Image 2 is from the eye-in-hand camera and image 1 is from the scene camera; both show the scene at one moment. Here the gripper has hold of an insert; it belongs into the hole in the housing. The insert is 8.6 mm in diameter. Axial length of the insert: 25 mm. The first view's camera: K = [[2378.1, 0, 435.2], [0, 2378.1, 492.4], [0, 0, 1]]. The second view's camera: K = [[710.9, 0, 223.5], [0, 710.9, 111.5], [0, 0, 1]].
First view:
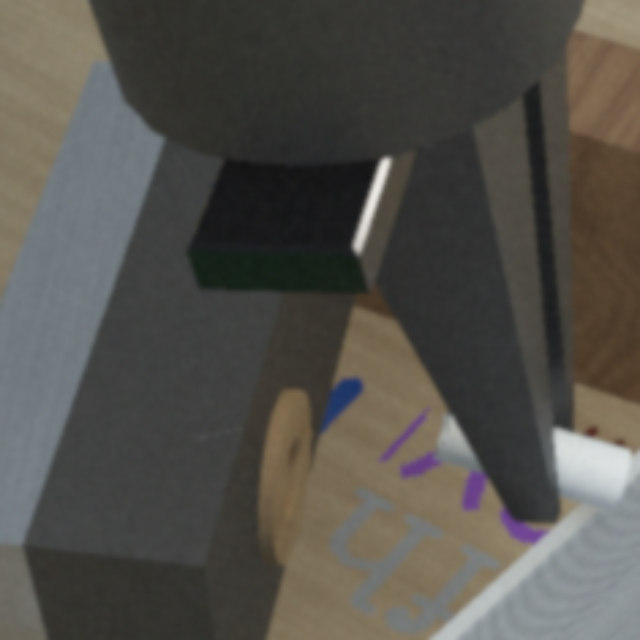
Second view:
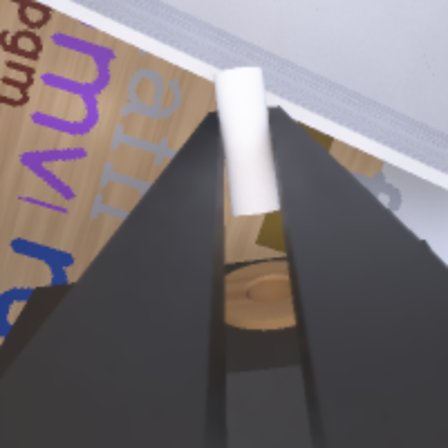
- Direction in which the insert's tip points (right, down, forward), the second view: [0.13, 0.99, -0.06]
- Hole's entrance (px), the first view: [292, 478]
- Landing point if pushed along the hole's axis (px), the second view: [272, 323]

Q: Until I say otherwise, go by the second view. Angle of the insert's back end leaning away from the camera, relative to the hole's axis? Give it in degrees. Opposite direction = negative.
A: 17

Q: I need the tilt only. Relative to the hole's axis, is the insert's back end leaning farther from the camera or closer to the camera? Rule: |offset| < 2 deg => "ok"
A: Farther
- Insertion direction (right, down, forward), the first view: [-0.99, -0.11, 0.13]
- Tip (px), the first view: [444, 428]
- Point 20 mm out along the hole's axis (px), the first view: [436, 494]
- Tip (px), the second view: [256, 211]
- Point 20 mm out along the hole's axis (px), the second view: [258, 192]
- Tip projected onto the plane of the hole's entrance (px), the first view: [286, 411]

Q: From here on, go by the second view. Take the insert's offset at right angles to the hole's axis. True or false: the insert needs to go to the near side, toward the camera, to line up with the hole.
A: False
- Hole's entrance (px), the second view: [271, 287]
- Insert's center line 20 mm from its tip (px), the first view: [588, 471]
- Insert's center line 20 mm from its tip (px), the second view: [240, 97]

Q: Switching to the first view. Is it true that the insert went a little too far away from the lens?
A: No

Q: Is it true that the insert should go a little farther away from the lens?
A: Yes
